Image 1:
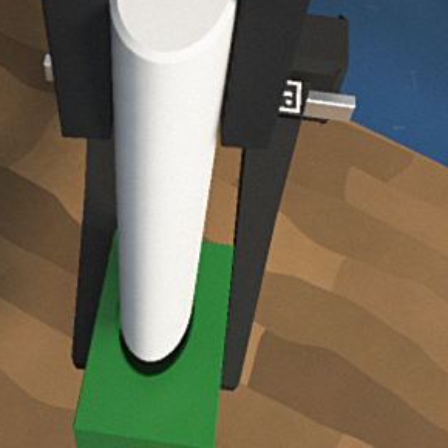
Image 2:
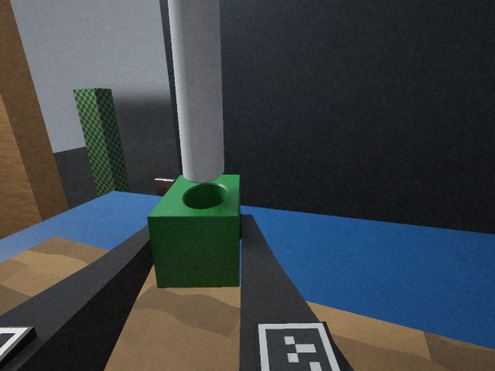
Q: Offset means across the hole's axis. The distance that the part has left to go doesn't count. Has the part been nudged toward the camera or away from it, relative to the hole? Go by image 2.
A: Away from it

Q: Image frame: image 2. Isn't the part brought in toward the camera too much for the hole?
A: No
